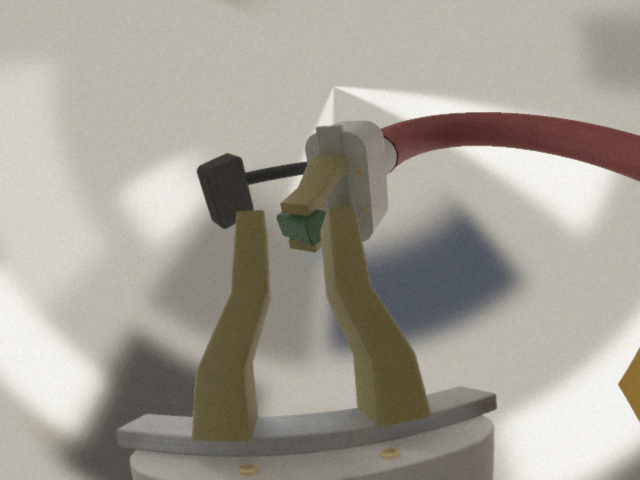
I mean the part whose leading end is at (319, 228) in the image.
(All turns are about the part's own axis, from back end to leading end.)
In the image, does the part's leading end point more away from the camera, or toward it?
Toward

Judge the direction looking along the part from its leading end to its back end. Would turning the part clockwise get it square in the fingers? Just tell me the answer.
Yes
